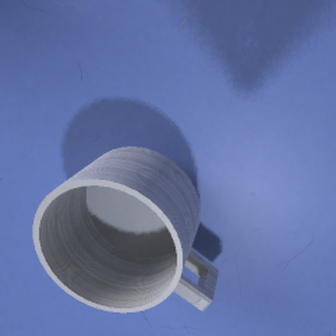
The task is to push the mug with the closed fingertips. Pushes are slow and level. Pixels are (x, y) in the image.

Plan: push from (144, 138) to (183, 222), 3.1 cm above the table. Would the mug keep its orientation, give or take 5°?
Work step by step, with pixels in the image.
In the image, it goes mostly down.
The center of mass is at (138, 228).
The push's line passes right of the center of mass.
Pushing down, right of the center of mass, turns it clockwise.
Answer: No
